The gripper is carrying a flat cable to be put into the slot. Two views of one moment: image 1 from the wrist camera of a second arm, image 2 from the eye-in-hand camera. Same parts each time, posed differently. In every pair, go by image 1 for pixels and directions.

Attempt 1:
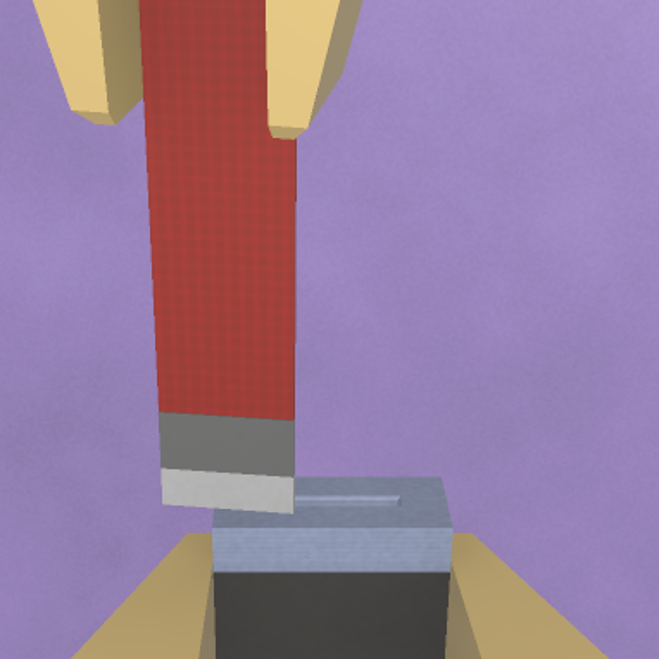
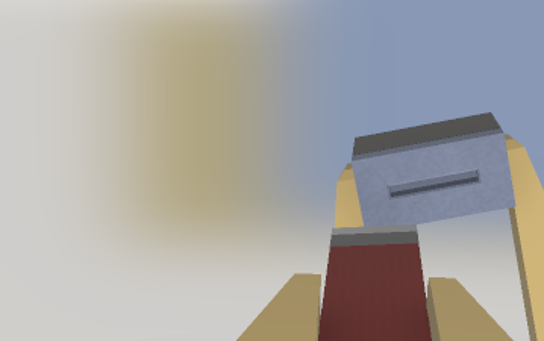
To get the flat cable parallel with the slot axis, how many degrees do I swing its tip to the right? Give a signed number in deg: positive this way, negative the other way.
0
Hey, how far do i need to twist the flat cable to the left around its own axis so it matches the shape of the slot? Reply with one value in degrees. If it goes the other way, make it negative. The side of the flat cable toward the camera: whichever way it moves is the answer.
-8
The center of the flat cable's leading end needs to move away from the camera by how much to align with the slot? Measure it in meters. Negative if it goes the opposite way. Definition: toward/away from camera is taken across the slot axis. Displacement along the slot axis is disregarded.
0.0049
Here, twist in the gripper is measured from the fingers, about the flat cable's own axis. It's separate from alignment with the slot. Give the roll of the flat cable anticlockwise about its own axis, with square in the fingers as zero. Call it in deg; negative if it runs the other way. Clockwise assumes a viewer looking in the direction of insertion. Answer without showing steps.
5
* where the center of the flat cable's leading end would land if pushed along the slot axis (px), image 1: (228, 523)

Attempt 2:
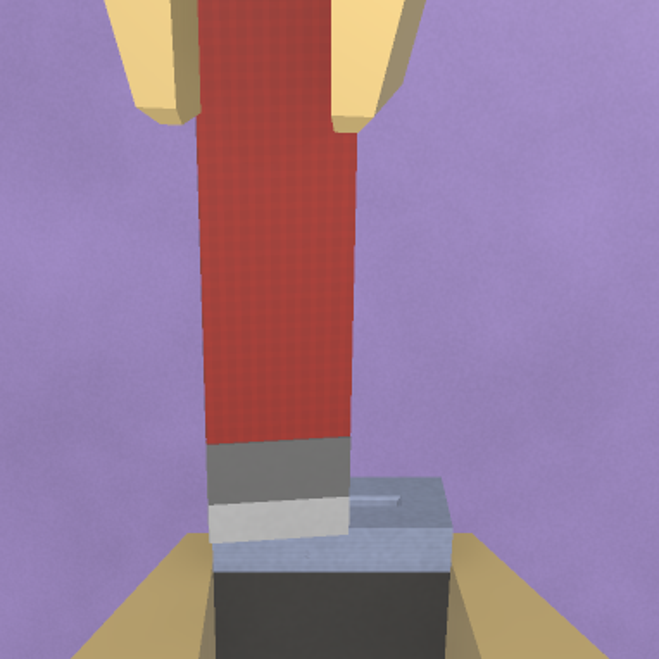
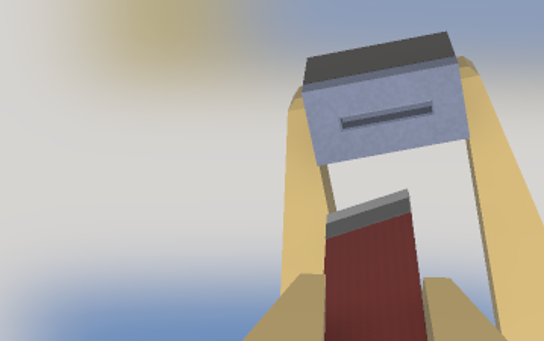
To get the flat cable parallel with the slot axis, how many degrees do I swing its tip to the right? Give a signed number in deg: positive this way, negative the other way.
0
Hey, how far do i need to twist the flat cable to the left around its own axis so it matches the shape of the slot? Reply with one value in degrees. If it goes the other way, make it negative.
8
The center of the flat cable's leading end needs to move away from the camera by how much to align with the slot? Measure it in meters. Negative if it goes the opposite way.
0.0127
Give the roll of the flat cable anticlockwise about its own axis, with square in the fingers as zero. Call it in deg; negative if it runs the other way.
21
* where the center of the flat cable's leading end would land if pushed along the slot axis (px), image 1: (279, 560)

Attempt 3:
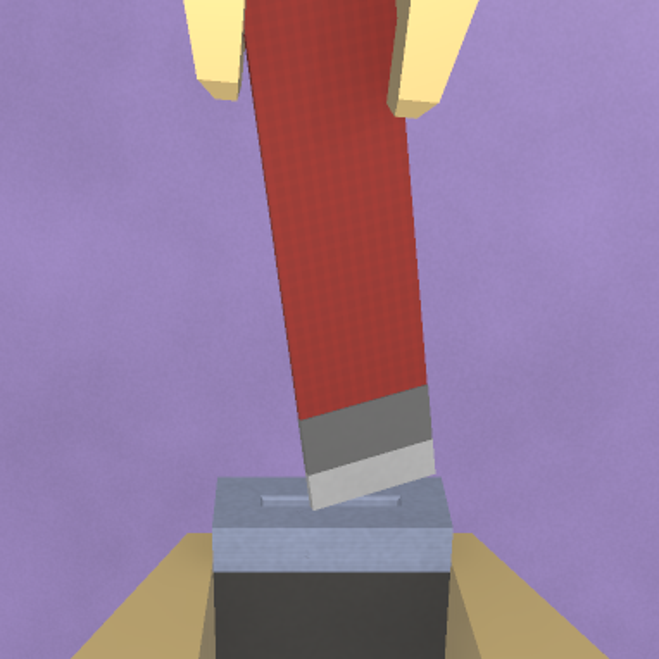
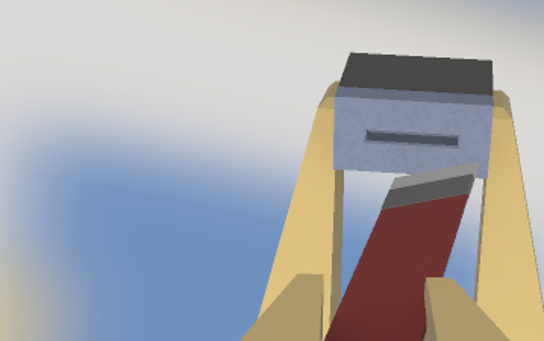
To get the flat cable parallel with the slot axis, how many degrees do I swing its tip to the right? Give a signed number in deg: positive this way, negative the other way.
-7
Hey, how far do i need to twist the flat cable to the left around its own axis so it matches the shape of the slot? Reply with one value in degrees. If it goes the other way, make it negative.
19
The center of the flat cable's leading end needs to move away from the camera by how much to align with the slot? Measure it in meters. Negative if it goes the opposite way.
0.0038
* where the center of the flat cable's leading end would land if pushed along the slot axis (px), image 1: (372, 519)
